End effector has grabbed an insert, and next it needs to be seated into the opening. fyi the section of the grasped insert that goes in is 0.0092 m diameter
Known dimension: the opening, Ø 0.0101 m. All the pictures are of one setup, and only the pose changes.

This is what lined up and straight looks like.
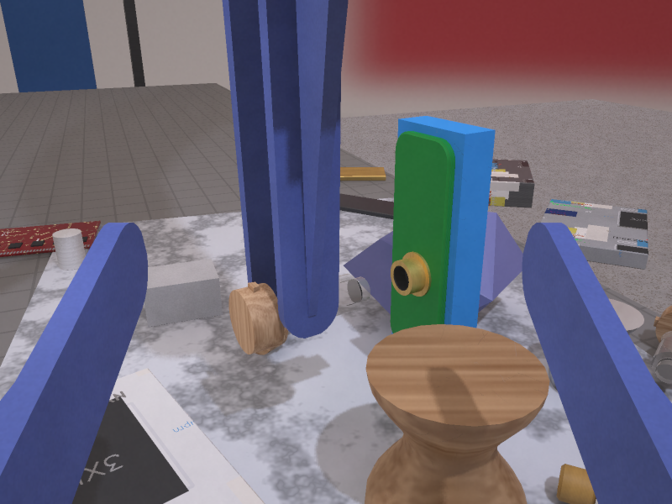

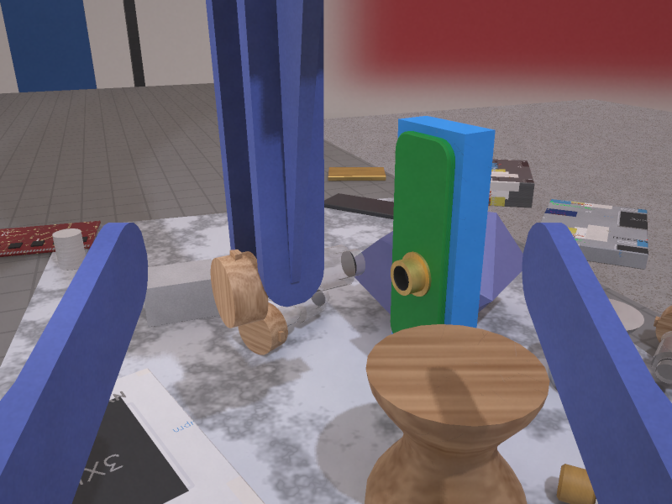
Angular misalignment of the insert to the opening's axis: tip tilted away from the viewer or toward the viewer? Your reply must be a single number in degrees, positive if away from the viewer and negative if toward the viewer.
-2
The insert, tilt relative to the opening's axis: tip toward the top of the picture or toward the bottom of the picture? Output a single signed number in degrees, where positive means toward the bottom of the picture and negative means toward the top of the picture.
1
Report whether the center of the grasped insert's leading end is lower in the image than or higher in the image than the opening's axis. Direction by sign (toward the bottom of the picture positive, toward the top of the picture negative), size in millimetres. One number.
-10
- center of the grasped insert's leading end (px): (358, 261)

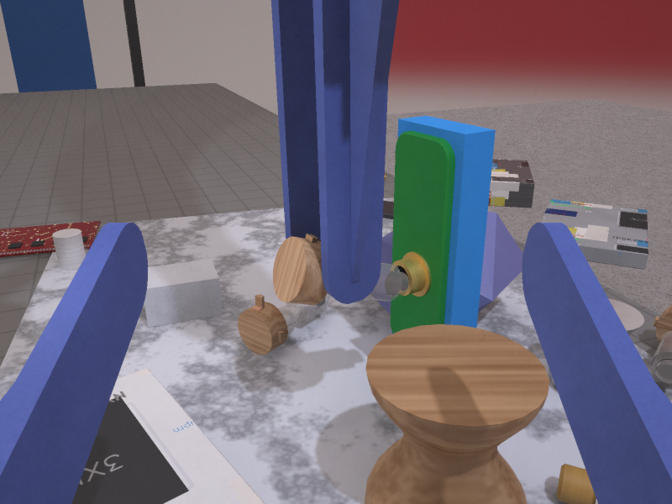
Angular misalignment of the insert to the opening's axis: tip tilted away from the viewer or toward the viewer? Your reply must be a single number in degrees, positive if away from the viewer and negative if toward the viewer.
9
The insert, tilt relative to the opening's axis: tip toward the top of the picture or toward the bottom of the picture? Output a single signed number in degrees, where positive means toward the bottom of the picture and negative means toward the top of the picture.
18
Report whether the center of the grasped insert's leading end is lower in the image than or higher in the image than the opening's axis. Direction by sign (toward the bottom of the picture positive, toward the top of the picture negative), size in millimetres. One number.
2
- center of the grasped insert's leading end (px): (401, 284)

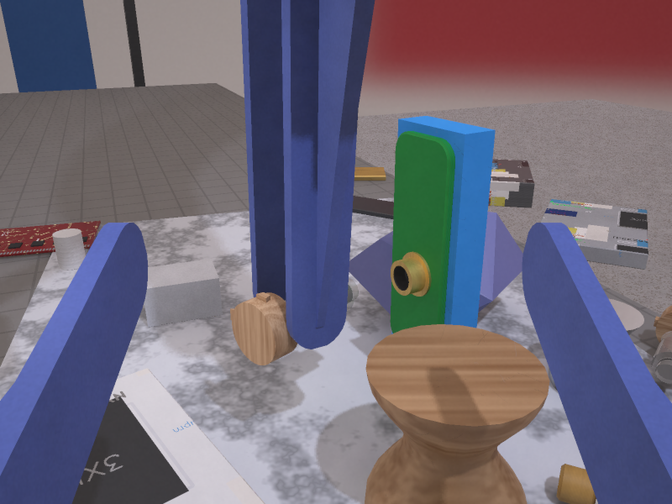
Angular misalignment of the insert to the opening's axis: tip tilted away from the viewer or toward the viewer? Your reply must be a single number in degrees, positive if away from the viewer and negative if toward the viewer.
15
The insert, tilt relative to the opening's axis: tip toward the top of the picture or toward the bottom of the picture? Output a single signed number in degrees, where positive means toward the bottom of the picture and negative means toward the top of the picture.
-7
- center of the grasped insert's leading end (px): (350, 289)

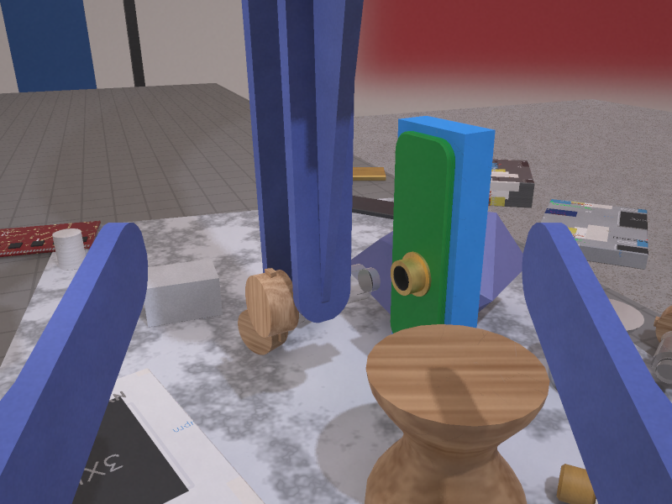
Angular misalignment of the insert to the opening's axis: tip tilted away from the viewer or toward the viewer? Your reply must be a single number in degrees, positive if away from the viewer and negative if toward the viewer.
1
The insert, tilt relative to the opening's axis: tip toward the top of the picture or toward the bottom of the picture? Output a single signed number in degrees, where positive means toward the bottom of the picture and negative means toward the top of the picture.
1
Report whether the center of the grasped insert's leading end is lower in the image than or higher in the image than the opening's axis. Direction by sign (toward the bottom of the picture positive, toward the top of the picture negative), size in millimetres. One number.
-3
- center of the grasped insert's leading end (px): (374, 278)

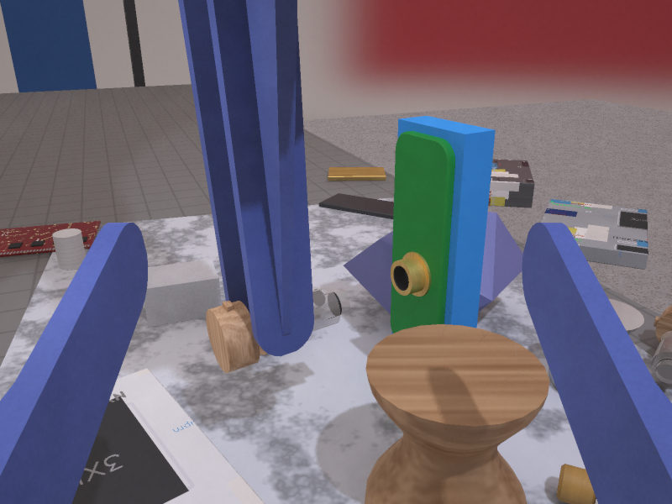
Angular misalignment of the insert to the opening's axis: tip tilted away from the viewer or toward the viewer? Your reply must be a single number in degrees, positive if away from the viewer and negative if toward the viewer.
-2
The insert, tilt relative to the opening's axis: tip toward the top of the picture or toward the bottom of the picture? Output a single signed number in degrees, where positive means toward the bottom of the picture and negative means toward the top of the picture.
-2
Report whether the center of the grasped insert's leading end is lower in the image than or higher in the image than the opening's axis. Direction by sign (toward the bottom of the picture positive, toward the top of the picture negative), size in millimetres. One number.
3
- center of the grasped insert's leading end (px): (344, 301)

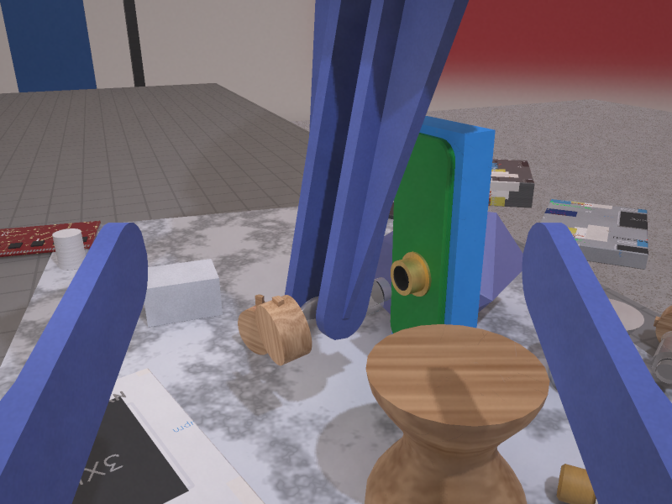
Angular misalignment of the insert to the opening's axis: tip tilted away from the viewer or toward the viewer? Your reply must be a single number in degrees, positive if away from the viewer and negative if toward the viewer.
-3
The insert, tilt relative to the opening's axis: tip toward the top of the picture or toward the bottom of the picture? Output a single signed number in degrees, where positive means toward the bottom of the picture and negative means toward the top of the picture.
-6
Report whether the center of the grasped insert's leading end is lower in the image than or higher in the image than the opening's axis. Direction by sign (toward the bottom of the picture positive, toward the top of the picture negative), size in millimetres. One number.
2
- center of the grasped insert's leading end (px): (385, 288)

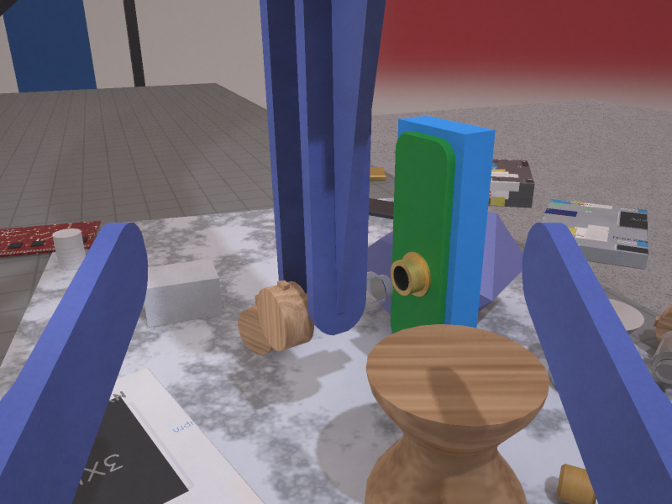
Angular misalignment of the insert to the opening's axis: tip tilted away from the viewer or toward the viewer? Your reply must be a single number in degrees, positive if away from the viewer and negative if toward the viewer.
1
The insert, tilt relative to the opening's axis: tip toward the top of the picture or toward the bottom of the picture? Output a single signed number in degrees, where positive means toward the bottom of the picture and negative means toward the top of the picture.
-1
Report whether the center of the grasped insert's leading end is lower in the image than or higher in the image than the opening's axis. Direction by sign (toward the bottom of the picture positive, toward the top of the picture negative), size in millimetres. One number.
1
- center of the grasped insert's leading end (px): (386, 285)
